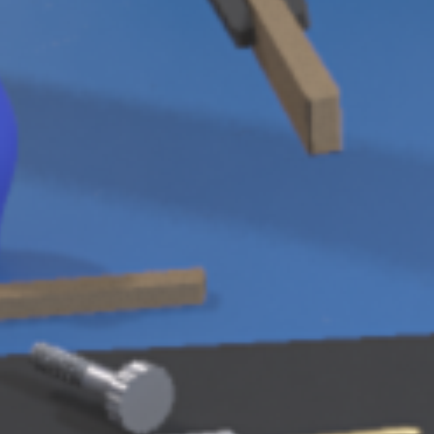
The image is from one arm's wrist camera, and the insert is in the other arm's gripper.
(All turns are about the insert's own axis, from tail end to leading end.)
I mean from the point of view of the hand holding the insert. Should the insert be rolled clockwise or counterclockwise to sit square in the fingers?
Clockwise
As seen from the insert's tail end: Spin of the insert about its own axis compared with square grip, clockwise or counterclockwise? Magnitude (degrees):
Counterclockwise, 10°
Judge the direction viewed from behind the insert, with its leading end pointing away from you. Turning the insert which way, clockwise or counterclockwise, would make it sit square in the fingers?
Clockwise
